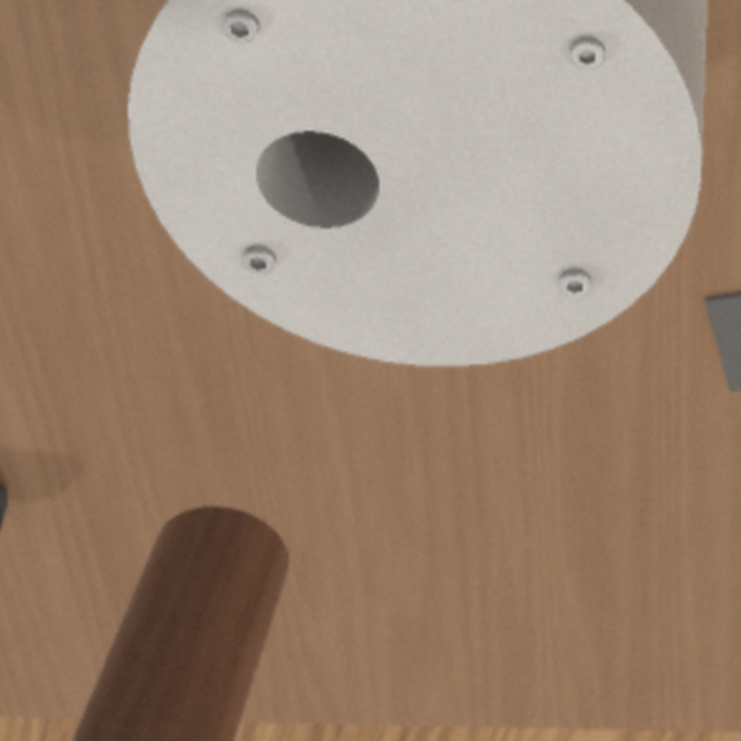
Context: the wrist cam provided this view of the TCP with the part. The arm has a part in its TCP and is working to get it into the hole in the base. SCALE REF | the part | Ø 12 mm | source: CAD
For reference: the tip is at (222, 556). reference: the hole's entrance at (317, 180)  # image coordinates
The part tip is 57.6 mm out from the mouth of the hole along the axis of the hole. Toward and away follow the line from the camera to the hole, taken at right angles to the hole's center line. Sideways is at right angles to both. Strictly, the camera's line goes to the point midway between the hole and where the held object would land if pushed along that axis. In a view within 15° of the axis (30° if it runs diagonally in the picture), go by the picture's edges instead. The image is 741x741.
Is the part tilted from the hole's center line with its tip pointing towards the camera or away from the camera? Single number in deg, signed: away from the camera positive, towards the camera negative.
5
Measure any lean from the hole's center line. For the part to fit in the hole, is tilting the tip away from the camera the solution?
No
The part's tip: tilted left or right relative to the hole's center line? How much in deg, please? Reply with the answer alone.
2° right
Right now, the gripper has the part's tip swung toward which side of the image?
Right
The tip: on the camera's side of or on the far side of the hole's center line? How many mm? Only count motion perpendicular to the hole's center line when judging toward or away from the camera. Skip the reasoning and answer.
4.0 mm to the camera's side
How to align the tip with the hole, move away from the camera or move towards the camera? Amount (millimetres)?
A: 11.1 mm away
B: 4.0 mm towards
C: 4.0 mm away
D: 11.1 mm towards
C
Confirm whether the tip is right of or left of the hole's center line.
Right
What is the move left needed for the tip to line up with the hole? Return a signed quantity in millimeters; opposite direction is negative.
3.0
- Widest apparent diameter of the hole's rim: 125 px
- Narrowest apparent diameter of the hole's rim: 94 px
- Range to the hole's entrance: 20.9 cm
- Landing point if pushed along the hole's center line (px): (350, 163)
